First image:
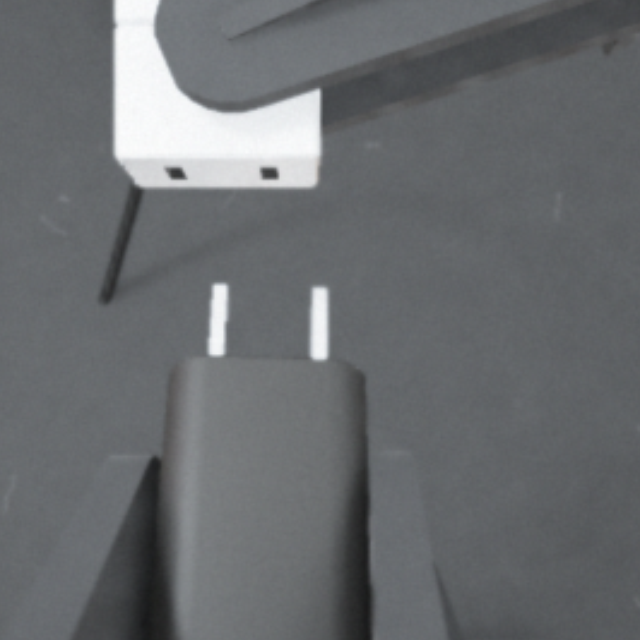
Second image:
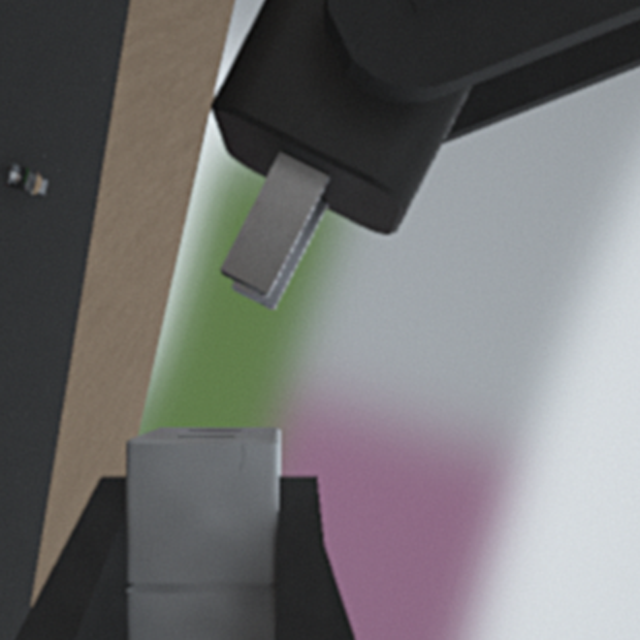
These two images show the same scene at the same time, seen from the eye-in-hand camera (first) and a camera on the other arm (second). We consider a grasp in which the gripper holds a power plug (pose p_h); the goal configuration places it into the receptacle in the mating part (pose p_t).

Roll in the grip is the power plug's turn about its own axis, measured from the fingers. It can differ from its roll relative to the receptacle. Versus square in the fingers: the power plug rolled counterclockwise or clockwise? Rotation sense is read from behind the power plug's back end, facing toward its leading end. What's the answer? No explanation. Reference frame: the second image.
clockwise
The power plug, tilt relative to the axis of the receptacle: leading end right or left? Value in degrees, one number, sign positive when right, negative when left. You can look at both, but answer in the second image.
-27
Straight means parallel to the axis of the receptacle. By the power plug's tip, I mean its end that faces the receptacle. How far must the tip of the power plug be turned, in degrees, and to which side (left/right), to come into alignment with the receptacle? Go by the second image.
27 degrees, right
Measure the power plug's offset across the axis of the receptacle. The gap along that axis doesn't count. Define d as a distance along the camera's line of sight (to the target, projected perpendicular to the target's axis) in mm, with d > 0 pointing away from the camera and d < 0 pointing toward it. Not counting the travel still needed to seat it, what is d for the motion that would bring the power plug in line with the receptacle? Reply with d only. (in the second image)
7
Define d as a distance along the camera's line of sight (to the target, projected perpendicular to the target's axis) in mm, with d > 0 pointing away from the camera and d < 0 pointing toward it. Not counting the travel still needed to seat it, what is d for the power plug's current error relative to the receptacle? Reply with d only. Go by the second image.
-7
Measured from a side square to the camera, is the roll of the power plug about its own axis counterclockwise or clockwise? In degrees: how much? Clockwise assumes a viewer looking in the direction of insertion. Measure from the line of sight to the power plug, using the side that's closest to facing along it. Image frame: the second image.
8° clockwise
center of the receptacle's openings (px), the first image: (222, 173)
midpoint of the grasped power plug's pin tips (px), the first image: (270, 297)
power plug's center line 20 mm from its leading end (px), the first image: (266, 436)
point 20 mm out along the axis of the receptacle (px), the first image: (223, 318)
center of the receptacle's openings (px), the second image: (211, 432)
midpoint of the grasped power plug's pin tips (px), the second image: (247, 293)
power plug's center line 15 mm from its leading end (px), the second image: (303, 184)
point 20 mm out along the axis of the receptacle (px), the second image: (210, 280)
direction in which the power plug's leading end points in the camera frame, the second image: [-0.46, 0.89, 0.02]
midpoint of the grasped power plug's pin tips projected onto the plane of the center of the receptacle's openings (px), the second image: (248, 436)
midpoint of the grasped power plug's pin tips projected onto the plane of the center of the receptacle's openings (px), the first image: (268, 164)
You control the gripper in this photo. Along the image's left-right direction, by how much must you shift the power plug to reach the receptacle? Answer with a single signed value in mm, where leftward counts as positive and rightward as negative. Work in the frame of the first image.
+6 mm
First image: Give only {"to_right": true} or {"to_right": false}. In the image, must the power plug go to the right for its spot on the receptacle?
{"to_right": false}
